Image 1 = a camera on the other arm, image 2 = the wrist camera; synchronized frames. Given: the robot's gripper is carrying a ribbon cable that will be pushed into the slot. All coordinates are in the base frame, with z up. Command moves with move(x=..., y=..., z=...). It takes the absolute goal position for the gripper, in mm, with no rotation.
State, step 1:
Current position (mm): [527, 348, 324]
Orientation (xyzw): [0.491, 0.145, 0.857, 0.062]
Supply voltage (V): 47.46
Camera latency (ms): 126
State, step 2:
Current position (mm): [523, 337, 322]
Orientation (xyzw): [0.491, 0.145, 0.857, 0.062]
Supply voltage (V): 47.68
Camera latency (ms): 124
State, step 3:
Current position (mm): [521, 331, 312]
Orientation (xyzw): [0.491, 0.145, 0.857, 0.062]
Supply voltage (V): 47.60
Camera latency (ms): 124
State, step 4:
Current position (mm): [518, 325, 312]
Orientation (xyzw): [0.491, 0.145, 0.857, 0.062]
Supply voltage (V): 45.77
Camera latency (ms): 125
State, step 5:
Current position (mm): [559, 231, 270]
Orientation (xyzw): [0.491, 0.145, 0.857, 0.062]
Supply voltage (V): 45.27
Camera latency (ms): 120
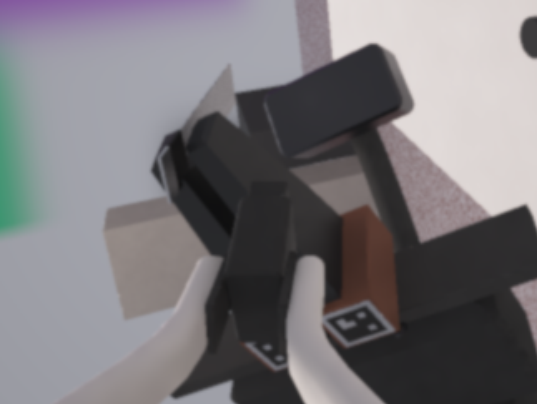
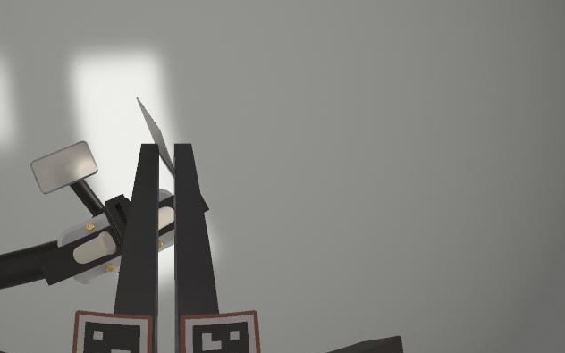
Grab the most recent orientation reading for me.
[0.491, 0.145, 0.857, 0.062]
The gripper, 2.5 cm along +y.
move(x=559, y=256, z=270)
